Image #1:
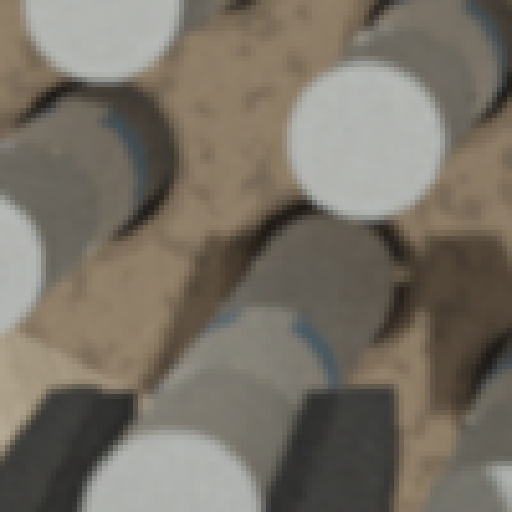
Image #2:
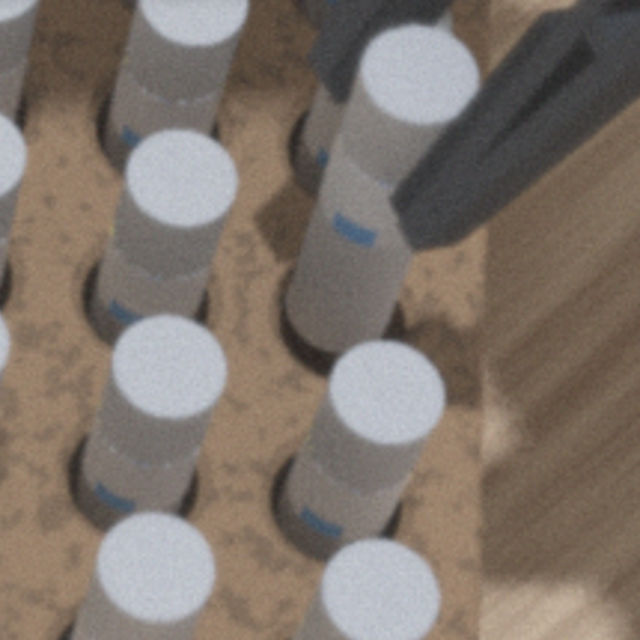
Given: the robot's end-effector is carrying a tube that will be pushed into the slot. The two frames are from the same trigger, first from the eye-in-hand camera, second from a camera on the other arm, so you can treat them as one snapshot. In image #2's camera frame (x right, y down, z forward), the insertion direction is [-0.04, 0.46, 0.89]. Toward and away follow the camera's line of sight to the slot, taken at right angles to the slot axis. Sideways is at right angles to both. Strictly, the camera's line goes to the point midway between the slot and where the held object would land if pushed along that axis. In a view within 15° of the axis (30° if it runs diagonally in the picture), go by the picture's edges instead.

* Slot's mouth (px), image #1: (319, 284)
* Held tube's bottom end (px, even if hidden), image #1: (329, 277)
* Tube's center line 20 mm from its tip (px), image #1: (256, 388)
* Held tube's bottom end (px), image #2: (336, 311)
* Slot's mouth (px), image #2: (344, 318)
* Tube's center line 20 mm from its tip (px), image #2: (377, 194)
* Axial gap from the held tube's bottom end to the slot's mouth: 0.3 mm
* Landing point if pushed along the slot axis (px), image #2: (335, 313)
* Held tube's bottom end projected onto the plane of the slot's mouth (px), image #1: (331, 275)

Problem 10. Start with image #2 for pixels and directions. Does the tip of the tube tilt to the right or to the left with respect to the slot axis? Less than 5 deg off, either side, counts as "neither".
neither

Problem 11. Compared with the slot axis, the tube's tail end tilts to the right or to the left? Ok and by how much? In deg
1 deg left

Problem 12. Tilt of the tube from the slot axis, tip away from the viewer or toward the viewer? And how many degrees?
1 deg toward

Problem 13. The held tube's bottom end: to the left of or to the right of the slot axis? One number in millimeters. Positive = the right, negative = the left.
-0.9

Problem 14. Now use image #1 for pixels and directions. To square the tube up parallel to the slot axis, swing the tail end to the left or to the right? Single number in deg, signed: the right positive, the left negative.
-2

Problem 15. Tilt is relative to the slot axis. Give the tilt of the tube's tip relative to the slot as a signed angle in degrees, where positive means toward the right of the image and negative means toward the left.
-2°

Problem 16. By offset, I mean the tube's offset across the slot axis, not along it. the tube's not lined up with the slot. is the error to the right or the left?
to the right

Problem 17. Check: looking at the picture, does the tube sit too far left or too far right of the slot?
Too far right
